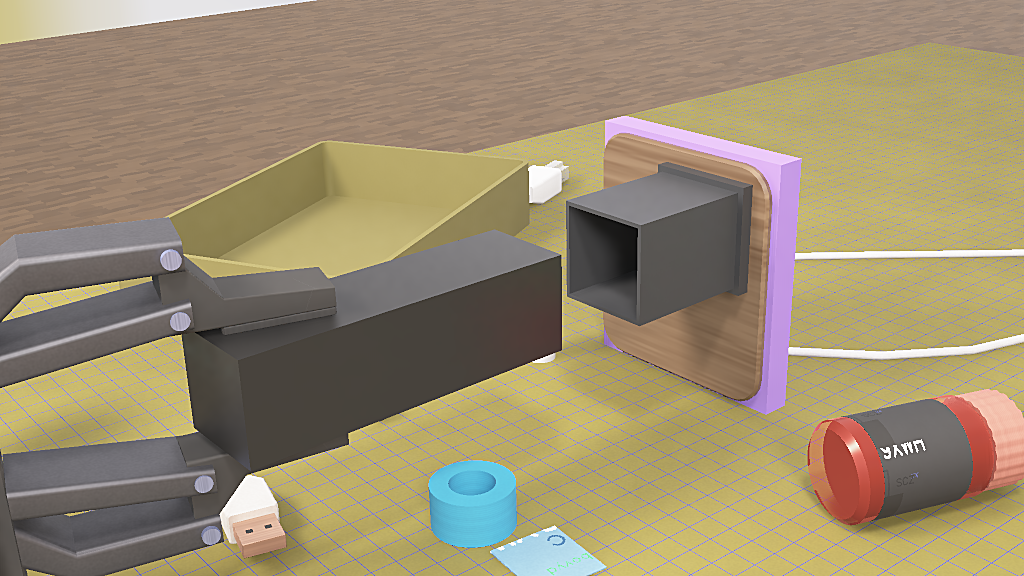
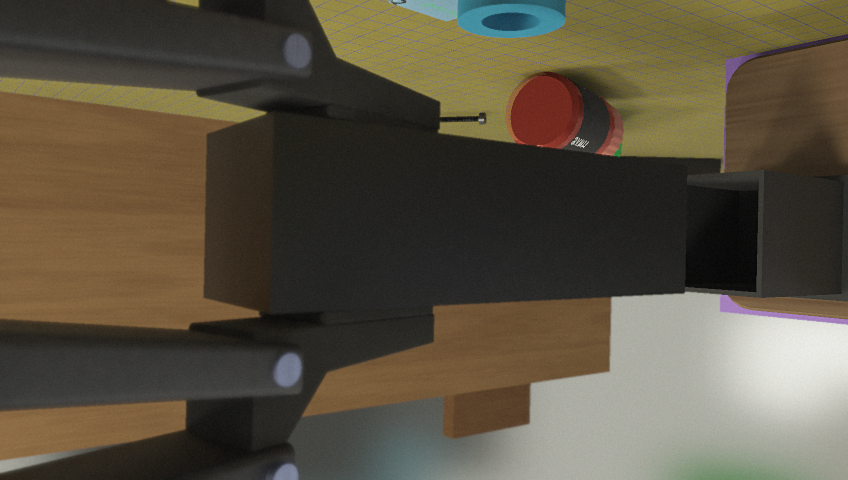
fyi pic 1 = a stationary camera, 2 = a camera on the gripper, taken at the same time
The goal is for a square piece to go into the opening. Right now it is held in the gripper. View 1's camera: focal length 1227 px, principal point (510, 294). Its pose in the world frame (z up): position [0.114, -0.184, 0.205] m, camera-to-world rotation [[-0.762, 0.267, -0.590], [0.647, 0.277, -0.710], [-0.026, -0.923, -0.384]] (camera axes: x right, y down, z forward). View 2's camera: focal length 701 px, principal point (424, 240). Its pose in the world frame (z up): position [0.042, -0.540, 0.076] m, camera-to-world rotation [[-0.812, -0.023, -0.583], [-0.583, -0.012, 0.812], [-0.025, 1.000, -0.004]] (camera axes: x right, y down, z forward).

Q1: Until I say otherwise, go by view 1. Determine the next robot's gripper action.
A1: It's lined up and straight, so guide it straight in.
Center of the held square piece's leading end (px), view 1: (527, 289)
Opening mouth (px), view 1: (602, 262)
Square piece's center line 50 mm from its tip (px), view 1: (384, 337)
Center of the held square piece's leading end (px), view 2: (633, 229)
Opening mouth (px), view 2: (704, 233)
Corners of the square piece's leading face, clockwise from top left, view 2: (588, 173), (687, 165), (684, 293), (586, 285)
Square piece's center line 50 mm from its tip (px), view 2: (474, 223)
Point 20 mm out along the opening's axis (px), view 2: (658, 231)
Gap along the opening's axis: 30 mm
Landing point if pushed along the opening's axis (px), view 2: (704, 233)
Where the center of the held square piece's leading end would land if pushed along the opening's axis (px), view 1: (602, 263)
